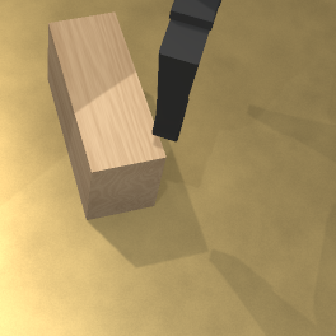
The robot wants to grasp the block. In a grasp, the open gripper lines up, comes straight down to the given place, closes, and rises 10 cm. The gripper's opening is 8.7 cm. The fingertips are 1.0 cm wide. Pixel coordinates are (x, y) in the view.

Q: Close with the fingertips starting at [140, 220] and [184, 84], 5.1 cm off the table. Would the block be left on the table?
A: Yes.
